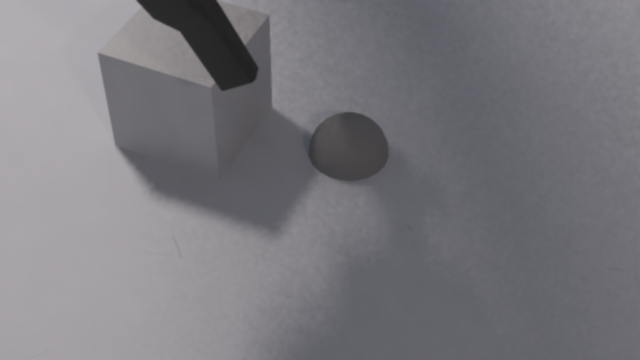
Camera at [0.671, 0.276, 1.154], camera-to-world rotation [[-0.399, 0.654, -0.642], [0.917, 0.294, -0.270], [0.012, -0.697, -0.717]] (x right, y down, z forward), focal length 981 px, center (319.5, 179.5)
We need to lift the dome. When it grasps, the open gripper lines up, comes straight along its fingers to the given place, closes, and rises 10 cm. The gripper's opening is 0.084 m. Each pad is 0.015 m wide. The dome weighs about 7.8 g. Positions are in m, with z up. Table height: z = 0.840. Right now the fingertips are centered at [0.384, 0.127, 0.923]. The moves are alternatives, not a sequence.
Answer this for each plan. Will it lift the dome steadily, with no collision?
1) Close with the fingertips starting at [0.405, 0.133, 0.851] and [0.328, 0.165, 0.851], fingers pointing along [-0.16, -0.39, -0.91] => No.
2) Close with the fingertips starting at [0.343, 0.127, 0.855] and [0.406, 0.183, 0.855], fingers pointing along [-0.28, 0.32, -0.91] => No.
